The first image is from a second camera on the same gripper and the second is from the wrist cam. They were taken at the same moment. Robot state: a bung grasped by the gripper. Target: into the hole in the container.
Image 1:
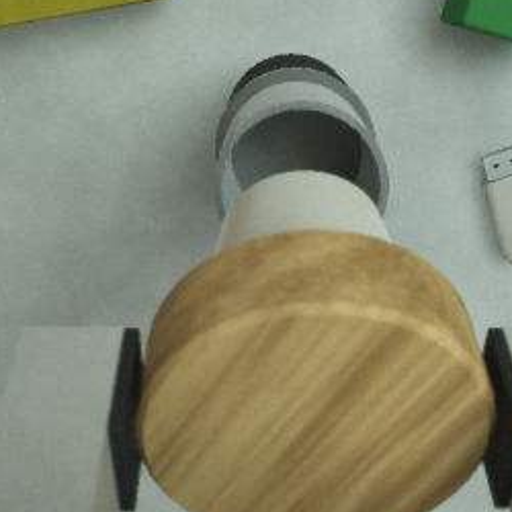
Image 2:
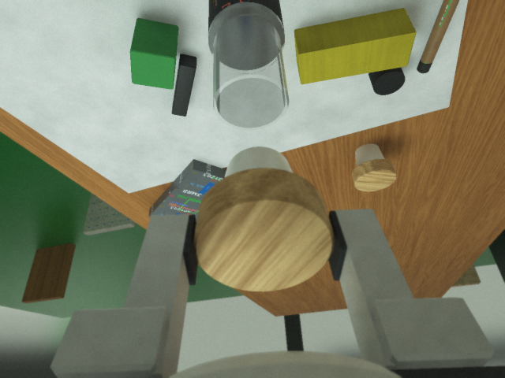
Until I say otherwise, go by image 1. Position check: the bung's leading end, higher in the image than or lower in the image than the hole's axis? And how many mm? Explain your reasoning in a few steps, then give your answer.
Leading end at [301, 240], hole at [301, 189]
Gap along the axis ≈ 41.5 mm
Pushed straight in, it lands at [296, 189]
Its miss has a component of 0.4 px down in the image
Scale that way ≈ 4.52 px/mm
Offset = 0.4 / 4.52 = 0.1 mm
Final answer: 0.1 mm lower
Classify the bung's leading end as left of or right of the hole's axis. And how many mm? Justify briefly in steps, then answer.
Leading end at [301, 240], hole at [301, 189]
Gap along the axis ≈ 41.5 mm
Pushed straight in, it lands at [296, 189]
Its miss has a component of 5.1 px left
Scale that way ≈ 4.6 px/mm
Offset = 5.1 / 4.6 = 1.1 mm
Final answer: 1.1 mm left
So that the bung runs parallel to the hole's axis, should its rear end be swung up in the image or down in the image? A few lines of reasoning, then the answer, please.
Leading end at [301, 240]
30 mm back along its center line: [310, 363]
If it were straight, that would be at [308, 297]
The difference has a component of 71.7 px down in the image
At about 6.59 px/mm, that's 71.7 / 6.59 = 10.9 mm
Its rear end leans asin(10.9 / 30) = 21° that way, so its leading end points up in the image
Final answer: Up
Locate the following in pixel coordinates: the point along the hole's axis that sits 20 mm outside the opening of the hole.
[304, 210]
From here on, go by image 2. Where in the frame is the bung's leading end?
[258, 173]
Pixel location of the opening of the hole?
[251, 105]
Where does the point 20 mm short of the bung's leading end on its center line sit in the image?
[260, 203]
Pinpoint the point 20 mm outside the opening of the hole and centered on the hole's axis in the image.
[253, 136]
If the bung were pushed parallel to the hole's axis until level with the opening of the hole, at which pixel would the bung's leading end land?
[253, 104]
